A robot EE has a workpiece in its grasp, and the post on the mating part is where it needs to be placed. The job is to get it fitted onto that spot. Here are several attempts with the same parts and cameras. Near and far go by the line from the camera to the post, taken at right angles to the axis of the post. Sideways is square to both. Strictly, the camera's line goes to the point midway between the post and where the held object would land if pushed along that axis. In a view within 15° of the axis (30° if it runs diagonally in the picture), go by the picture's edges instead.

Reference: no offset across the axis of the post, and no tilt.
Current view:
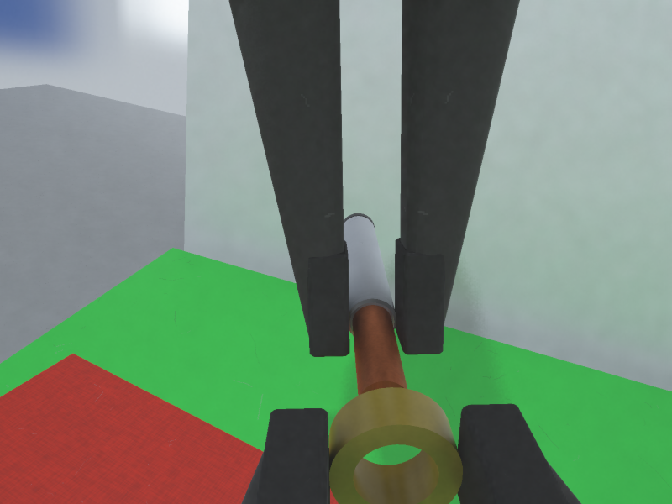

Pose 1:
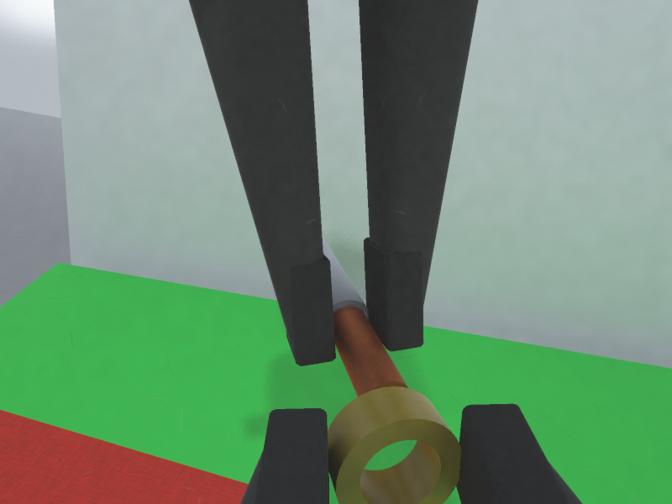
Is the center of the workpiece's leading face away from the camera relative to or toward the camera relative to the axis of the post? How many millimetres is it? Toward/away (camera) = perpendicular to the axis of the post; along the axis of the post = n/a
toward, 2 mm

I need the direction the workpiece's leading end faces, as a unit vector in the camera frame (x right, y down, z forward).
[-0.23, -0.30, 0.92]

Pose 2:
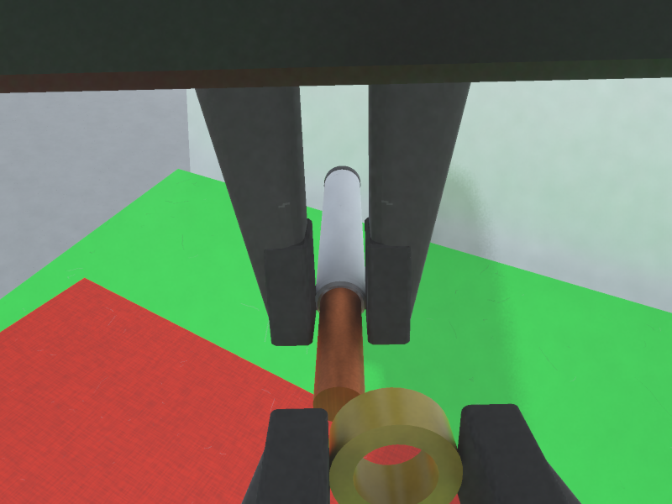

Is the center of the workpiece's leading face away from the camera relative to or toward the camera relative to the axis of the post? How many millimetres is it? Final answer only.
0 mm

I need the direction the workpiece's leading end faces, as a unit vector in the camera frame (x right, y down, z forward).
[-0.01, -0.38, 0.93]

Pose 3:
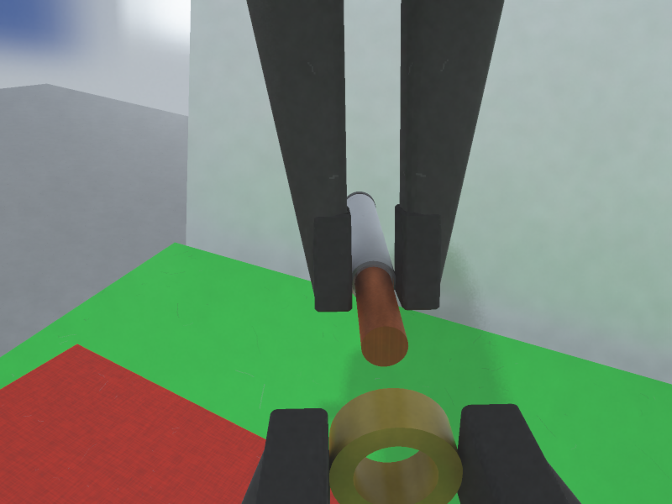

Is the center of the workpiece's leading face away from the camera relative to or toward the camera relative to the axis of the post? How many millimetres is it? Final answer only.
away, 4 mm

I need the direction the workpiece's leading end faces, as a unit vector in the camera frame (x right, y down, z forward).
[-0.01, -0.42, 0.91]

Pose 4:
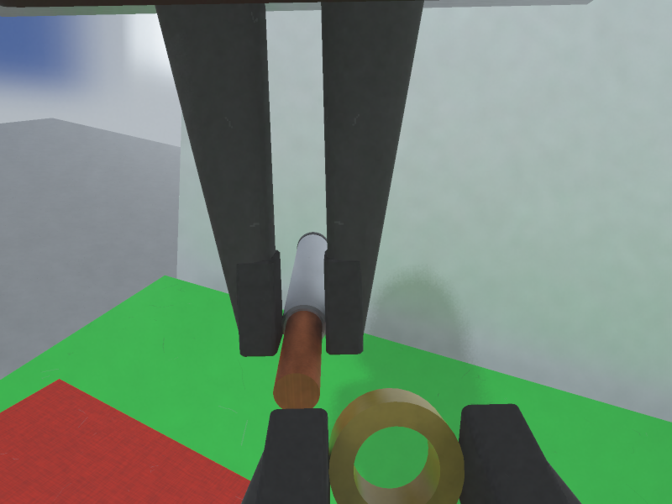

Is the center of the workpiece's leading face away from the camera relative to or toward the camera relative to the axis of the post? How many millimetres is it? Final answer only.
toward, 1 mm

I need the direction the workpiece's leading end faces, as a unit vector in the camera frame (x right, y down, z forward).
[-0.02, 0.04, 1.00]

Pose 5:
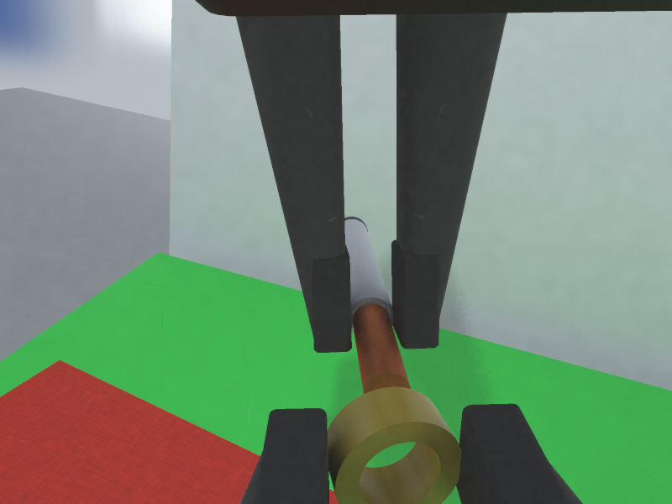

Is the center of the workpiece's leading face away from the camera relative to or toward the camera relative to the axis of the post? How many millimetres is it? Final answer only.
toward, 3 mm

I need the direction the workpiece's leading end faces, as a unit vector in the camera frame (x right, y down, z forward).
[-0.22, -0.35, 0.91]

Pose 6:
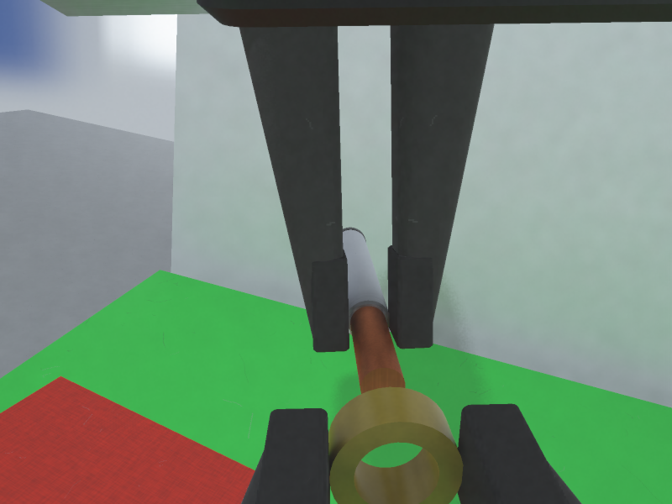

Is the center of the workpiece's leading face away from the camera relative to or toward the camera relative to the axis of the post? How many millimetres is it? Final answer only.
toward, 3 mm

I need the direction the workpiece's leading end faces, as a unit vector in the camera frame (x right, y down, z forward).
[-0.05, -0.33, 0.94]

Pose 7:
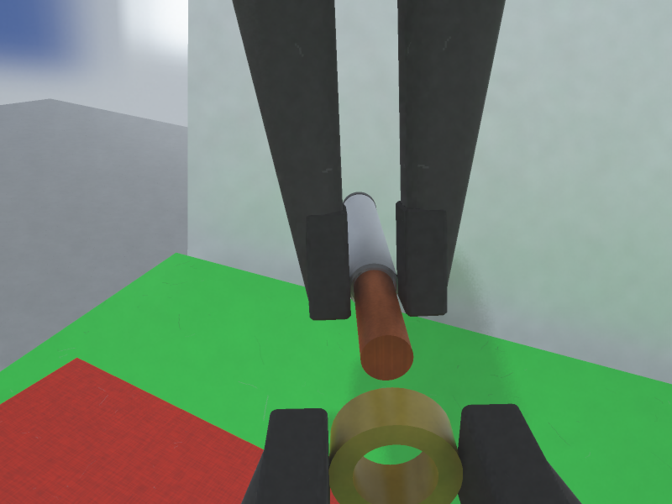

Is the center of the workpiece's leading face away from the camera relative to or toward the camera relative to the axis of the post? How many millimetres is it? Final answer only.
away, 8 mm

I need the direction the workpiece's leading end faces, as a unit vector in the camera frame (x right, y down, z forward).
[0.02, -0.38, 0.92]
